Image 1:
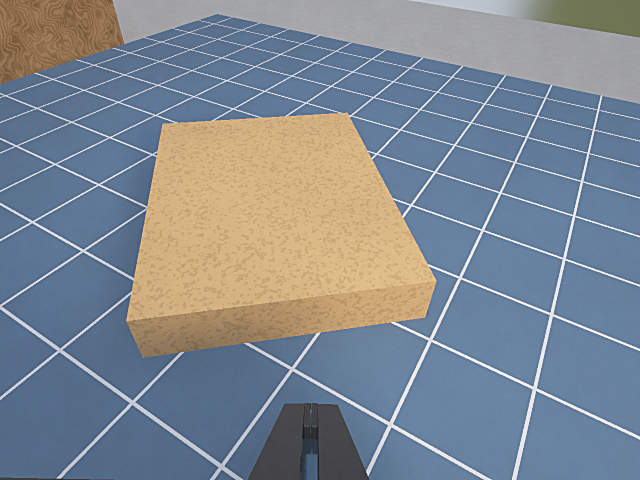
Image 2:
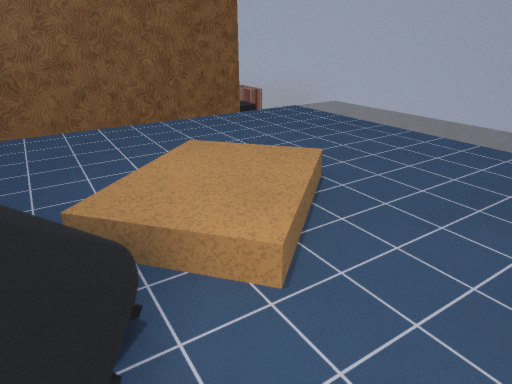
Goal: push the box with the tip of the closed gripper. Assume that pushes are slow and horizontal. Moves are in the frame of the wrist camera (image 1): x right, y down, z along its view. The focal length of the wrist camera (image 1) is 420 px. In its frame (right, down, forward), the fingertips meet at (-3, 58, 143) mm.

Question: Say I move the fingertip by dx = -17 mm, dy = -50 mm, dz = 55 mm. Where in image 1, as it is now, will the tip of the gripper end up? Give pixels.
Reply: (276, 255)

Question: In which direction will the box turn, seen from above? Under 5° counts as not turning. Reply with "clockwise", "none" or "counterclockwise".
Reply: none

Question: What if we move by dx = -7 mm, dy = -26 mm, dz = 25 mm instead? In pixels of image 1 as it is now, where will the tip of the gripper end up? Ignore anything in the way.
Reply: (294, 318)

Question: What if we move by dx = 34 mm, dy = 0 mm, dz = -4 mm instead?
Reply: (414, 413)
